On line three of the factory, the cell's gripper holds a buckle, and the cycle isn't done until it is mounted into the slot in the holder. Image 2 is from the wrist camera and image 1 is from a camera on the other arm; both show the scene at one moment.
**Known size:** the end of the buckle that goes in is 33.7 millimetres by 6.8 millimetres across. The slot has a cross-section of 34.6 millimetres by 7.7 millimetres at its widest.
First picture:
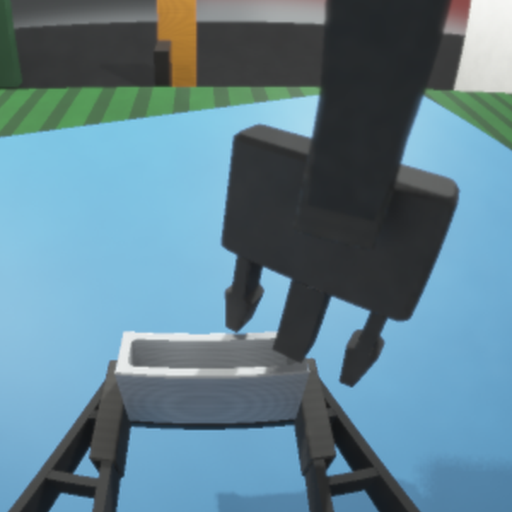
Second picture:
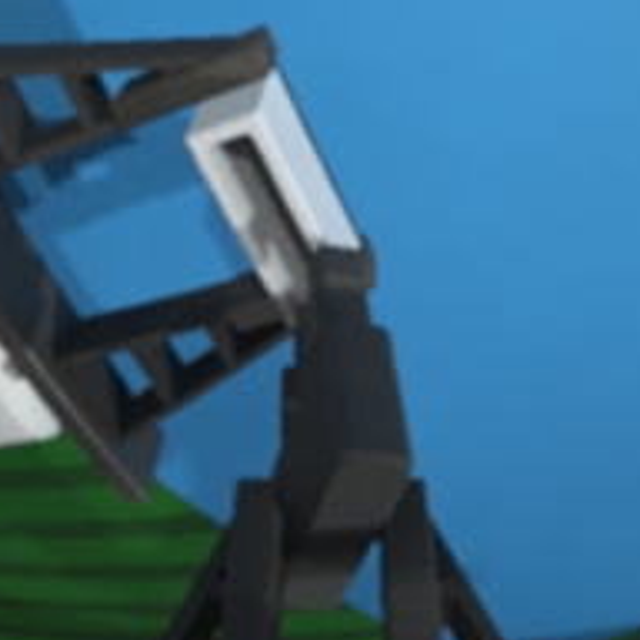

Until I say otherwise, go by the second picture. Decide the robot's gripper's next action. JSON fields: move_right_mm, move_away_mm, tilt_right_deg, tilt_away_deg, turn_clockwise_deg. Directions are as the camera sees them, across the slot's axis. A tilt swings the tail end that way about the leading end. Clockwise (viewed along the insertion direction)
{"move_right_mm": -7.8, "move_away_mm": -14.9, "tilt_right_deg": -5, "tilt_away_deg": -4, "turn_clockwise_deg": -36}
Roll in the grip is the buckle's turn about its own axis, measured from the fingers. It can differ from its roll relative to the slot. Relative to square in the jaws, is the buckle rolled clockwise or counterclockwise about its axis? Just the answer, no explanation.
clockwise
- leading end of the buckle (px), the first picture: (293, 348)
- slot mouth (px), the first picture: (212, 354)
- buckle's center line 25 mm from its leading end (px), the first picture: (321, 254)
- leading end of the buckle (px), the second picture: (318, 317)
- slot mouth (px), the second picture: (276, 232)
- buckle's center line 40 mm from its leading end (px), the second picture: (333, 524)
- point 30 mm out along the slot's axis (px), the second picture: (257, 361)
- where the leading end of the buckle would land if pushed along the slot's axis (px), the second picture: (318, 313)
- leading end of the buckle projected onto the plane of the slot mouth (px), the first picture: (292, 351)
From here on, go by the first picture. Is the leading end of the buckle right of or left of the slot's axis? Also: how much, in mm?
right, 17 mm
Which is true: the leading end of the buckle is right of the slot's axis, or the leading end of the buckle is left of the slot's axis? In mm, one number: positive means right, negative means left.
17
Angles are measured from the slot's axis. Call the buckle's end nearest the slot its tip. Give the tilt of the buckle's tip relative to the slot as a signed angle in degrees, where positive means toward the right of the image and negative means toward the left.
-5°
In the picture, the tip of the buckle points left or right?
left
